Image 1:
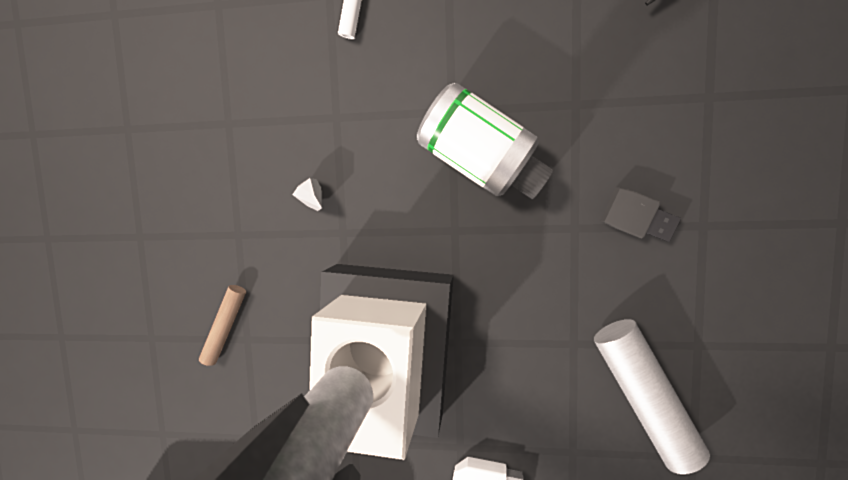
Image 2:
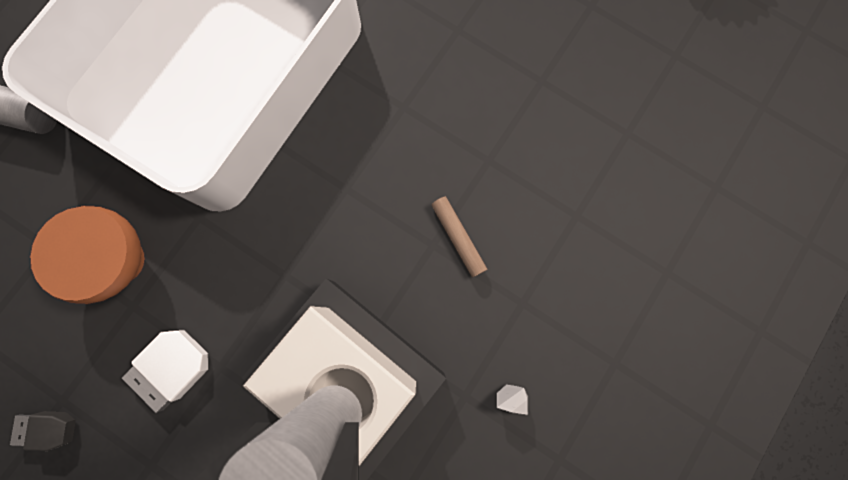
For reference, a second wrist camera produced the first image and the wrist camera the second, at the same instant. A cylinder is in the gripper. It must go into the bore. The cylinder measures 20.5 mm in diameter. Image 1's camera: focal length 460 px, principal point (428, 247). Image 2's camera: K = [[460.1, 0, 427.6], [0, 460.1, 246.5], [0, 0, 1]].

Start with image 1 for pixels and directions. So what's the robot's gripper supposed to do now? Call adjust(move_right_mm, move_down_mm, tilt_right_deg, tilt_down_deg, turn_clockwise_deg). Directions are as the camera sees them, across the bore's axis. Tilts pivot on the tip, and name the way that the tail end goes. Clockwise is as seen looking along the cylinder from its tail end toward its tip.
adjust(-0.3, 1.1, 0, 0, 0)
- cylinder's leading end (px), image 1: (345, 394)
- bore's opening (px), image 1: (360, 374)
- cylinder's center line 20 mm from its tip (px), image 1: (325, 422)
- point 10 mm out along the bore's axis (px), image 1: (352, 385)
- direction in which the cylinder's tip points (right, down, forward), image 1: [0.13, -0.13, 0.98]
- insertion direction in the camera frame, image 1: [0.13, -0.13, 0.98]
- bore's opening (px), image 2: (340, 402)
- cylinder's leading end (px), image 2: (332, 415)
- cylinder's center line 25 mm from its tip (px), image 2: (317, 433)
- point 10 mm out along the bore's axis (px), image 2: (335, 407)
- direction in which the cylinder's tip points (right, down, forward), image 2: [-0.02, 0.14, 0.99]
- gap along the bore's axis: 20 mm
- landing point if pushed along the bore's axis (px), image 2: (342, 404)
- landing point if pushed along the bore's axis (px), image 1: (360, 371)
